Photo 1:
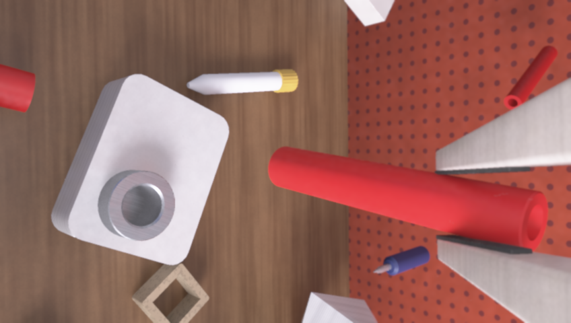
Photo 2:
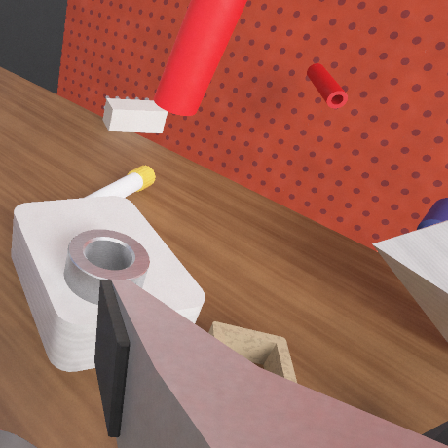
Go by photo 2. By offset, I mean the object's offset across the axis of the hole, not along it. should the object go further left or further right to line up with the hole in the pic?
further left
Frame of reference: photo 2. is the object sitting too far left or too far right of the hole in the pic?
too far right
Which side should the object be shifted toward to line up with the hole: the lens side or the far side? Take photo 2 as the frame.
the lens side
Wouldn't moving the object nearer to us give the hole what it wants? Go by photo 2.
Yes
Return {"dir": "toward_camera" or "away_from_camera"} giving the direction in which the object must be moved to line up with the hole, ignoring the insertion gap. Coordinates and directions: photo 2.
{"dir": "toward_camera"}
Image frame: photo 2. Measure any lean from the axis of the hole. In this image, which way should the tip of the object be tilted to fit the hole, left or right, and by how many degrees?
Right, 7 degrees
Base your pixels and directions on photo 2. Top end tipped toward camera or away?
toward
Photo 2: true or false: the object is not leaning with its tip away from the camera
false
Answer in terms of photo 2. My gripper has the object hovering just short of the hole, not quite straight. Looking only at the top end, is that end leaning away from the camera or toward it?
Toward the camera.
